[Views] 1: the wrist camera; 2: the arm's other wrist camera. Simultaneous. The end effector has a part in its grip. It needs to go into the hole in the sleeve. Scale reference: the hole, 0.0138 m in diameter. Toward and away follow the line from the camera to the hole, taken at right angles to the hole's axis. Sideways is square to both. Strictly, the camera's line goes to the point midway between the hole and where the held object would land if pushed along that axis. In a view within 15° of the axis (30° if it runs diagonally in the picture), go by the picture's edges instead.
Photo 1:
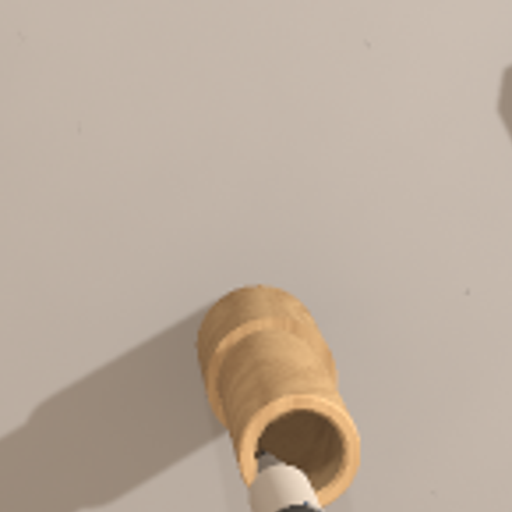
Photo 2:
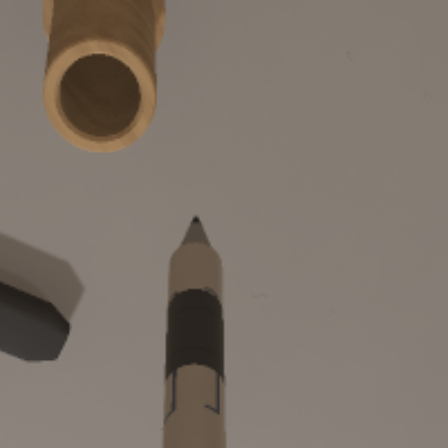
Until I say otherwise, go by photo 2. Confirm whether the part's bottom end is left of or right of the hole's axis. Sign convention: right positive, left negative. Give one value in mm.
15
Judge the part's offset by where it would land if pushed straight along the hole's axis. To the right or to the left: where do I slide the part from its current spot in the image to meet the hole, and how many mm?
To the left, 15 mm
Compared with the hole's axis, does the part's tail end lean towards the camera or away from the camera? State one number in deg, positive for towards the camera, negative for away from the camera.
-1
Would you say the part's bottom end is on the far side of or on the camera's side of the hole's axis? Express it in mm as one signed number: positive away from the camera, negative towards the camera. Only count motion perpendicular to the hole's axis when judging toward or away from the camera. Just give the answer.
5
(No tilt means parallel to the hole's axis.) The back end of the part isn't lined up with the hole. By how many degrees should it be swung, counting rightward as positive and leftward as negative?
+2°
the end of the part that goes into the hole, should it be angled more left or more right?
left
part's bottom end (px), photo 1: (262, 452)
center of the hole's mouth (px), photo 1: (299, 455)
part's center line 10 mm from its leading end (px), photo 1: (273, 479)
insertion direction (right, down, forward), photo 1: [0.04, -0.39, 0.92]
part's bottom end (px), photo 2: (195, 218)
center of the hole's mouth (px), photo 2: (99, 97)
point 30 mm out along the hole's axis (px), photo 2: (95, 176)
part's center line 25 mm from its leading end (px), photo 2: (195, 302)
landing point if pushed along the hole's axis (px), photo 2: (189, 126)
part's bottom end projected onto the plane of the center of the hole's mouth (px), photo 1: (238, 376)
